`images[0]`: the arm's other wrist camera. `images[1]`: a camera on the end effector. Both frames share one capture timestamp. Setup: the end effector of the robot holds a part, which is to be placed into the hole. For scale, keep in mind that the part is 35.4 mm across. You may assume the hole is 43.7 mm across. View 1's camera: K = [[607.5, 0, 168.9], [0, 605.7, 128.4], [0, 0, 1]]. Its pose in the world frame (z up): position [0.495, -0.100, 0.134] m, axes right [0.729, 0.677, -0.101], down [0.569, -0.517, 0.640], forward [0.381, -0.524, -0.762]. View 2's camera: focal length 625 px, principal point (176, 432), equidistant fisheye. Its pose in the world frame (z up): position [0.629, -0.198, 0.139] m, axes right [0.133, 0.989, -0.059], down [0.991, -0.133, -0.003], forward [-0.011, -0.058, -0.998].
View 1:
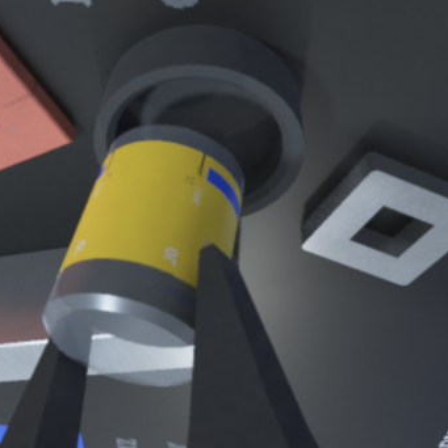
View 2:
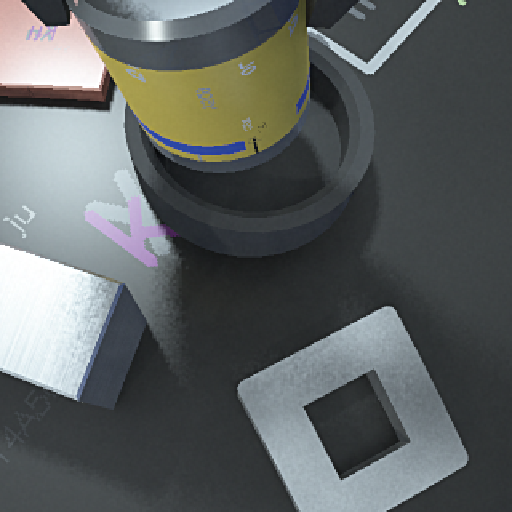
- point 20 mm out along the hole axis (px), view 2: (256, 66)
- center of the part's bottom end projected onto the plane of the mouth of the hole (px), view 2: (224, 111)
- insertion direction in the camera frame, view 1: [0.10, -0.64, 0.76]
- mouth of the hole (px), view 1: (197, 152)
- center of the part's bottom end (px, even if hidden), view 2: (225, 101)
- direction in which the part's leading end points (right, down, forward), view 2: [0.21, 0.01, 0.98]
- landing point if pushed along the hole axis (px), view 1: (177, 158)
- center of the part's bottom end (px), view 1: (176, 169)
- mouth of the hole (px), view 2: (250, 116)
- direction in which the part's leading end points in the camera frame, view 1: [0.23, -0.69, 0.68]
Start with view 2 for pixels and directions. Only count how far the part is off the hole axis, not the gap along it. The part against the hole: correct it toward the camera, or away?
toward the camera
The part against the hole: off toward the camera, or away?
away
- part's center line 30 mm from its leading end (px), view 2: (198, 16)
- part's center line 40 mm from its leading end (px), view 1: (135, 309)
